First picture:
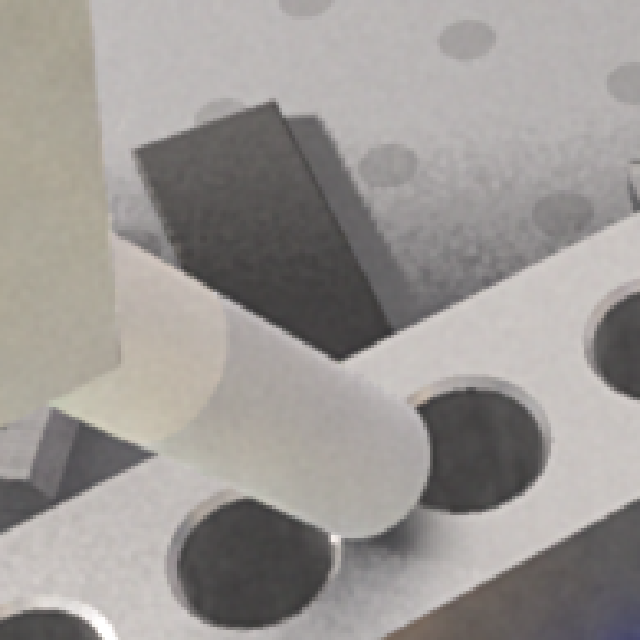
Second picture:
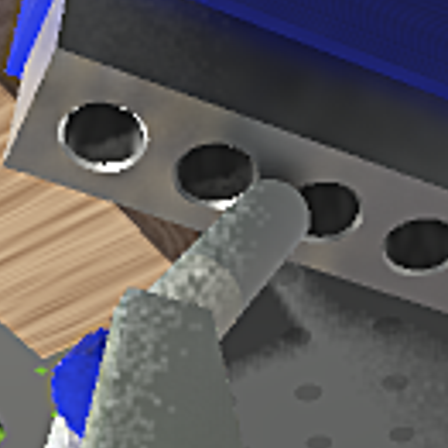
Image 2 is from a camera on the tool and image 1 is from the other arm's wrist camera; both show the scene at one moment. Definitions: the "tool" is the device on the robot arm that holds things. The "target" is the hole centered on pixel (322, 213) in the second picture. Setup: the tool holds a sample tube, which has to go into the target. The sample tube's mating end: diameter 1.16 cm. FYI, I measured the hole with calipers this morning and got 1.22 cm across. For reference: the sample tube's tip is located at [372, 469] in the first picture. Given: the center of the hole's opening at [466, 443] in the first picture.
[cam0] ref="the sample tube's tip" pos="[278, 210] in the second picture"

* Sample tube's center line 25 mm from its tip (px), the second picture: [206, 289]
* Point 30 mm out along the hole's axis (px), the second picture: [337, 362]
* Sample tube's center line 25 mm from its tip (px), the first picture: [166, 363]
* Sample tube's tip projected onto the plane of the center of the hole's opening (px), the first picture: [377, 490]
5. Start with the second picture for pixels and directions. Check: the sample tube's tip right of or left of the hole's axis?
Left
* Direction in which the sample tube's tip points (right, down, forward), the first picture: [0.50, 0.29, 0.82]
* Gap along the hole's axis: 2.8 mm
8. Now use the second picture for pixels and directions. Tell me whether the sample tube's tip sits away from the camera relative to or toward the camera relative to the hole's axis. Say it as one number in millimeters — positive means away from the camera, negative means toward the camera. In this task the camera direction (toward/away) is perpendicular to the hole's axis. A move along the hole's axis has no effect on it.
-4.1
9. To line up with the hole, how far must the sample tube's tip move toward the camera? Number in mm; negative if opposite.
-4.1
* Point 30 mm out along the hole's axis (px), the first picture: [424, 182]
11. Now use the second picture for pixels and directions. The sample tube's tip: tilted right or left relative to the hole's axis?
Right
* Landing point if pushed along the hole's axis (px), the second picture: [277, 198]
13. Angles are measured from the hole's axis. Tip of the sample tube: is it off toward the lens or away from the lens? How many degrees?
Away from the lens, 17°
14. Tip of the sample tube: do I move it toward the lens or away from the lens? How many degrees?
Toward the lens, 17°
